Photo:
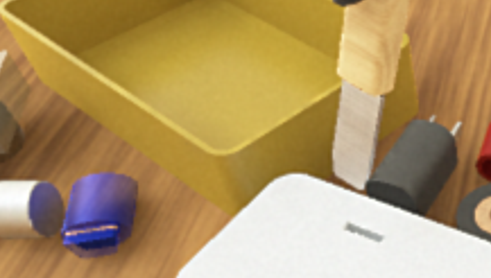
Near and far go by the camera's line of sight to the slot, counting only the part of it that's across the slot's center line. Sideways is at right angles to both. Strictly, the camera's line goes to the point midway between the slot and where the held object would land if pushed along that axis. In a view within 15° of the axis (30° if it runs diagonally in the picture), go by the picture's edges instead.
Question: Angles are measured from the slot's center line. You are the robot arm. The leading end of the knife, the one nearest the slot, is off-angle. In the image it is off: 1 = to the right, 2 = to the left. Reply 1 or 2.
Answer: 2

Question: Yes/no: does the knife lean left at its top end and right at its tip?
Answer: no

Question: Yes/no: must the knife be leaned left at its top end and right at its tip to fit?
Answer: yes

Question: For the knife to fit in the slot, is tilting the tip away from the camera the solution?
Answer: Yes

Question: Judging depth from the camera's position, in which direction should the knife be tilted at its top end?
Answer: Toward the camera's position
